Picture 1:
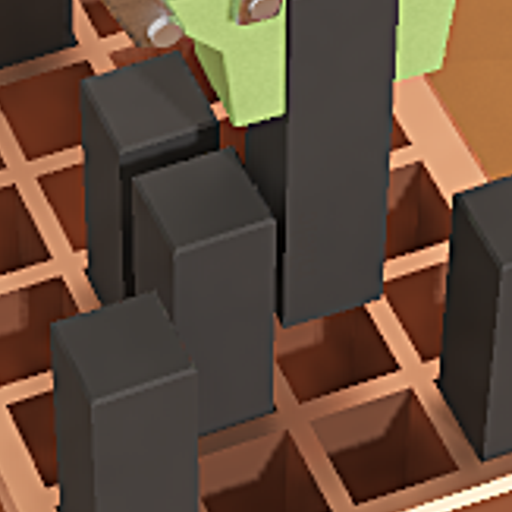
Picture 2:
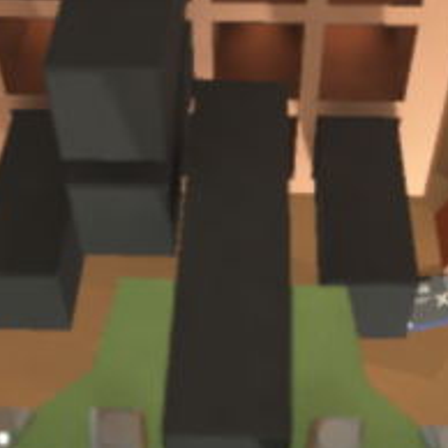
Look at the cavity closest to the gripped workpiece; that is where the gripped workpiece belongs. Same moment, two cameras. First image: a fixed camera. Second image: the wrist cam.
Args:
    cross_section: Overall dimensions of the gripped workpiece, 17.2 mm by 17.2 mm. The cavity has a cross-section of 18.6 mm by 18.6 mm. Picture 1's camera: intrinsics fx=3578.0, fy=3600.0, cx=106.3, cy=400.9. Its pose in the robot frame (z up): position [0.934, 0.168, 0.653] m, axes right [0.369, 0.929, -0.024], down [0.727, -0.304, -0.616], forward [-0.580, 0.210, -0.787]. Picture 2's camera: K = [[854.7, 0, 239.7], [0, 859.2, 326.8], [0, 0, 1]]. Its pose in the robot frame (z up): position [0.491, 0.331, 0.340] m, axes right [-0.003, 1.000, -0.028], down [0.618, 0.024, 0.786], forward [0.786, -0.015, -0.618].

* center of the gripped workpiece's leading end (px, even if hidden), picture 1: (312, 278)
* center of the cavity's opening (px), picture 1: (328, 346)
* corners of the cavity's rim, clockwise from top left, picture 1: (254, 323), (356, 290), (402, 370), (299, 404)
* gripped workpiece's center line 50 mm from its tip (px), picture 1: (320, 64)
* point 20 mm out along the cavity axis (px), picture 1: (331, 268)
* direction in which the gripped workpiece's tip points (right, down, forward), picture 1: [0.02, 0.62, 0.79]
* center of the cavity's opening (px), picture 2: (257, 62)
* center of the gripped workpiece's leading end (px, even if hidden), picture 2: (240, 116)
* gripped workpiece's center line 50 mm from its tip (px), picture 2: (231, 320)
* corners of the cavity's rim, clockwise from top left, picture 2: (211, 20), (305, 22), (299, 100), (213, 98)
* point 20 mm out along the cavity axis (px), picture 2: (255, 124)
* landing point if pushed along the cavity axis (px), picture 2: (243, 59)
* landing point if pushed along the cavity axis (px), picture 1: (310, 349)
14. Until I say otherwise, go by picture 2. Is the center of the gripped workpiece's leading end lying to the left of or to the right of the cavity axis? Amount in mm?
left, 3.0 mm
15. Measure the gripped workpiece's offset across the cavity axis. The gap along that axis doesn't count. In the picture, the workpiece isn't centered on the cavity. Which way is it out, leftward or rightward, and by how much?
Leftward, 3.0 mm
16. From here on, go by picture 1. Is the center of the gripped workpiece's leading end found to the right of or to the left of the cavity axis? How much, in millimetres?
left, 2.9 mm
